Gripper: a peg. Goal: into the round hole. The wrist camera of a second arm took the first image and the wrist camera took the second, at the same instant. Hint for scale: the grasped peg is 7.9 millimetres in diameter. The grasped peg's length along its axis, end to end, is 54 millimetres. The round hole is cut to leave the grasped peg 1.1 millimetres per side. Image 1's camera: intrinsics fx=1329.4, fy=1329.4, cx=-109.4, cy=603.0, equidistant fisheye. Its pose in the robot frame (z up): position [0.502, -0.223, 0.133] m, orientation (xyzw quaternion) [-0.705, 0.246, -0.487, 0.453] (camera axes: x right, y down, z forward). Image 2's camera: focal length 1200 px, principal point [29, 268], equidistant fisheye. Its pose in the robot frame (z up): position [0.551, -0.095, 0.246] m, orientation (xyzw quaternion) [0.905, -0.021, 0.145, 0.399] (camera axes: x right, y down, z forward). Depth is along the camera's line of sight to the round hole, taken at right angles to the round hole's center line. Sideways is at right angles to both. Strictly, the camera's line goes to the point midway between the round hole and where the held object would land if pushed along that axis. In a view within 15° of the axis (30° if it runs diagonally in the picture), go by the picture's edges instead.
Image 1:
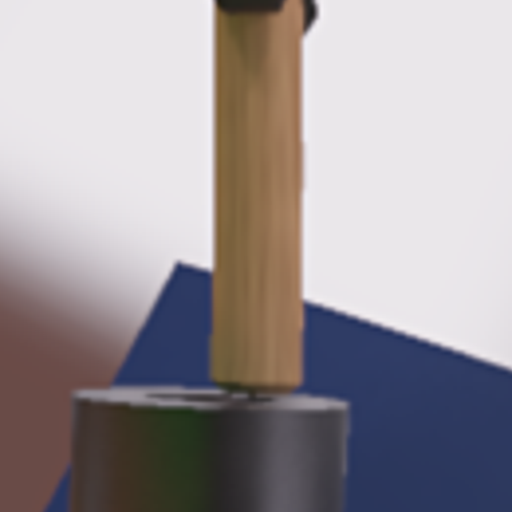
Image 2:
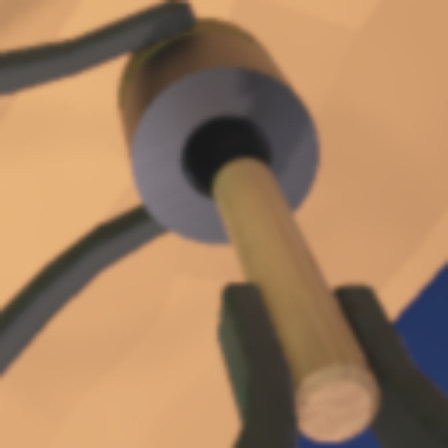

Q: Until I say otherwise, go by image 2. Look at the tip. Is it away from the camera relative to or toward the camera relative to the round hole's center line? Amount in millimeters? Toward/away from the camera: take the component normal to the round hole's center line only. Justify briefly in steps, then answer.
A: Image 2: tip at [243, 185], round hole at [226, 158]
Image 1: tip at [255, 393], round hole at [210, 397]
Let g be the gap along the axis, d the offset away from image 2's camera, and s the offset to the right in image 2
s ≈ 0.6 mm
In image 2 it looks 4.1 mm out along the axis: 0.37 g + 0.93 d = 4.1
In image 1 it looks 0.6 mm out along the axis: 1.0 g + 0.01 d + 0.06 s = 0.6
Solving: g = 0.5 mm, d = 4.2 mm
Answer: 4.2 mm away

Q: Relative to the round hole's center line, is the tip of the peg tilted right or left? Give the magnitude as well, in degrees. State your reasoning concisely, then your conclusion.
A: Tip at [243, 185]
50 mm back along its center line: [329, 388]
If it were straight, that would be at [329, 388]
The difference has a component of 0.3 px left
At about 11.17 px/mm, that's 0.3 / 11.17 = 0.0 mm
Its rear end leans asin(0.0 / 50) = 0° that way
Answer: 0°
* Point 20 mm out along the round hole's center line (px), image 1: [213, 166]
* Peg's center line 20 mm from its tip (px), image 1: [258, 164]
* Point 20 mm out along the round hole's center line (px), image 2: [252, 219]
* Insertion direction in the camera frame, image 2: [0.00, -0.42, 0.91]
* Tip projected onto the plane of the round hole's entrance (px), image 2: [242, 184]
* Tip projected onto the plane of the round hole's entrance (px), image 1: [255, 398]

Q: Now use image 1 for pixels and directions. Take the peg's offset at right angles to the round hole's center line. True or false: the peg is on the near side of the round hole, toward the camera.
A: False
